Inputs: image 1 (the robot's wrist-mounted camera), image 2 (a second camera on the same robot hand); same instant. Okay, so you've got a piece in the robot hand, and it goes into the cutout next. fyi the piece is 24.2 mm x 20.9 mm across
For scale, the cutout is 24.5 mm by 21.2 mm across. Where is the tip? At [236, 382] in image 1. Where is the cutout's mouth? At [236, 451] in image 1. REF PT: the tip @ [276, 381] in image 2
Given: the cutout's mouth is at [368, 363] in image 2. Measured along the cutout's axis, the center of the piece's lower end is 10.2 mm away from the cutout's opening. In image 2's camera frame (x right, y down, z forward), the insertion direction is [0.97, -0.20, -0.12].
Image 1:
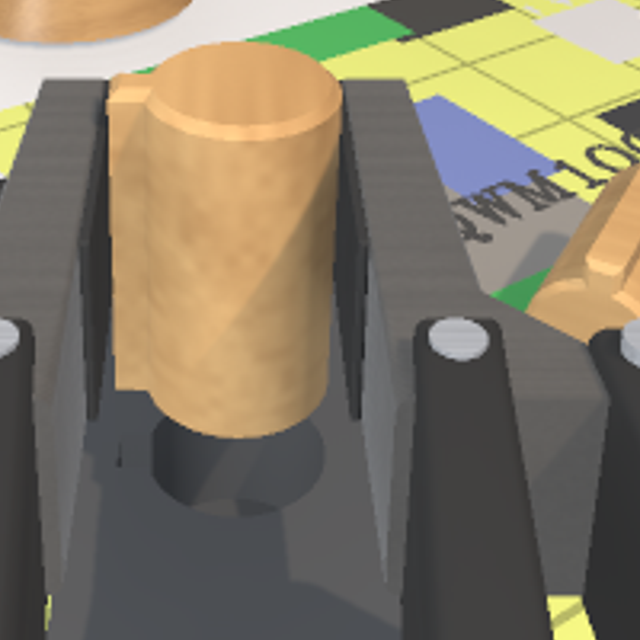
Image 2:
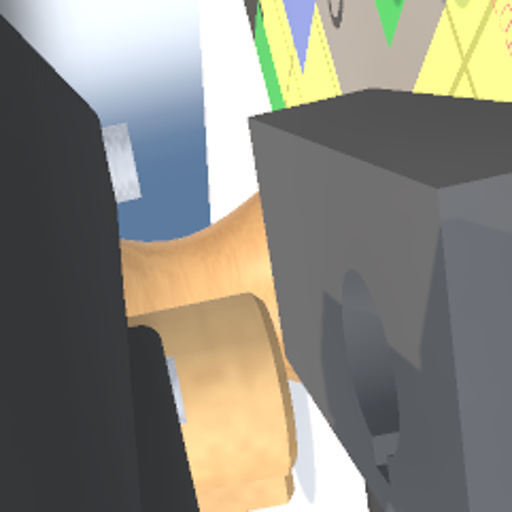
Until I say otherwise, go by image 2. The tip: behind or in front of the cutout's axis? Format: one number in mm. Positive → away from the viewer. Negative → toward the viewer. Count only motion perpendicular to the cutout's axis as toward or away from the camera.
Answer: 0.0

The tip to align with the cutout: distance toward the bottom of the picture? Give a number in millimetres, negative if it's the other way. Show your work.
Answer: Tip at [276, 381], cutout at [368, 363]
Gap along the axis ≈ 10.2 mm
Pushed straight in, it lands at [368, 363]
Its miss has a component of 0.1 px toward the bottom of the picture
Scale that way ≈ 9.07 px/mm
Offset = 0.1 / 9.07 = 0.0 mm
So: 0.0

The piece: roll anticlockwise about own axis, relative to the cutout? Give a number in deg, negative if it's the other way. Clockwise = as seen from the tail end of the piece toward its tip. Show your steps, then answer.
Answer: Across its tip, its midline runs from [261, 286] to [289, 470]
Matched to the cutout, that would run from [261, 286] to [289, 470]
So it's rolled about 0°
So: 0
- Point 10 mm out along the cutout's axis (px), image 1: [236, 383]
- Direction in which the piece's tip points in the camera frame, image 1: [-0.01, 0.91, 0.42]
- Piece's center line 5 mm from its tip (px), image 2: [231, 390]
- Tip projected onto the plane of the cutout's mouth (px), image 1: [236, 451]

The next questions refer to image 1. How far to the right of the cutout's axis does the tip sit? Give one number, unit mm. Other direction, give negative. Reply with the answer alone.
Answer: 0.0
